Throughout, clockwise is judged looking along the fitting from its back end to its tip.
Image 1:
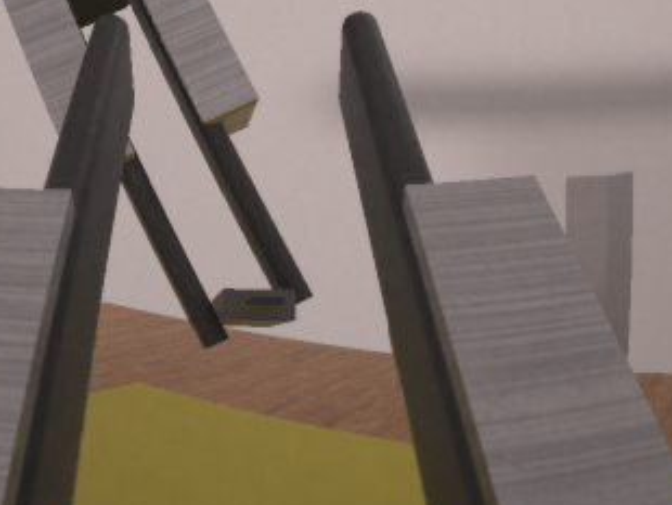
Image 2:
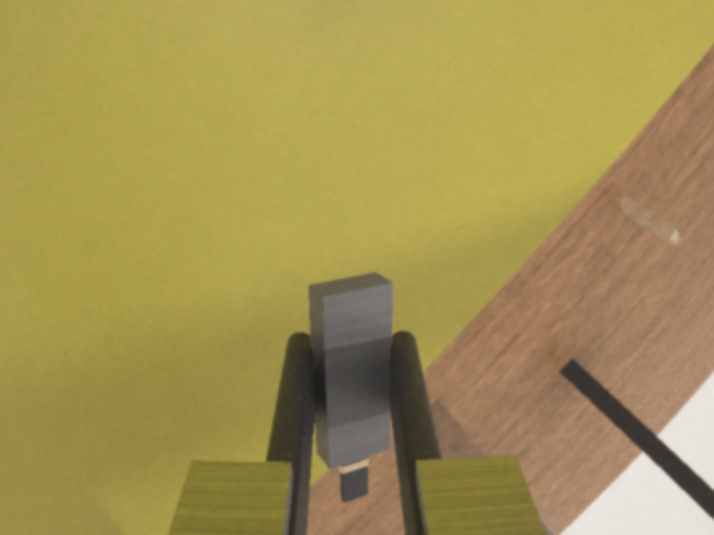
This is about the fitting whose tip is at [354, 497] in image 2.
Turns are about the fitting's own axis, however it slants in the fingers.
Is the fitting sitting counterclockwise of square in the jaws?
yes
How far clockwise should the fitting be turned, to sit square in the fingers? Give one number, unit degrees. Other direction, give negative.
27
